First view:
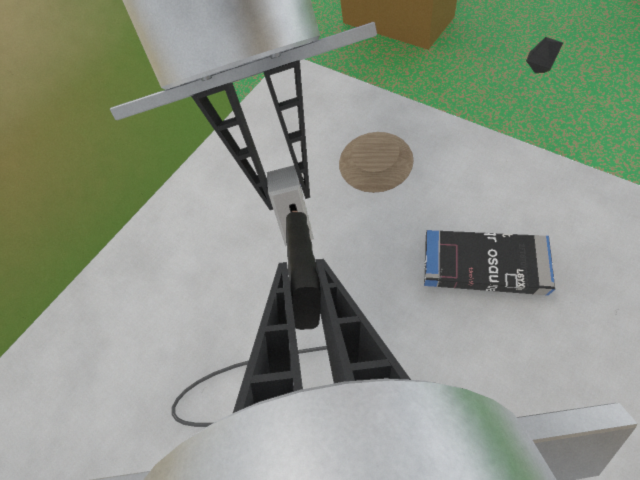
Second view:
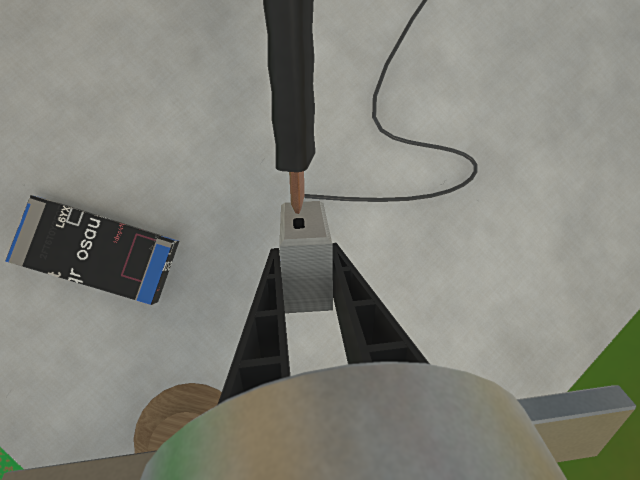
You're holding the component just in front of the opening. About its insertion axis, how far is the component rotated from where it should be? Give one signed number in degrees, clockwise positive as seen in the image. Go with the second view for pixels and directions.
+14.8°
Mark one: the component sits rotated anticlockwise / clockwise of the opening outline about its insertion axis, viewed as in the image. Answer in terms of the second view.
clockwise
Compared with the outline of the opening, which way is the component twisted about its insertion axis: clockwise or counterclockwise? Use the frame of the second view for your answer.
It's twisted clockwise.
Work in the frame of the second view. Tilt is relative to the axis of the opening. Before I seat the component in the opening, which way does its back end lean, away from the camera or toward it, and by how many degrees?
Toward the camera, by 8.1 degrees.
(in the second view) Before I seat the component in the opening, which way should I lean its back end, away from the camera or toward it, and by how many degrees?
Away from the camera, by 8.1 degrees.
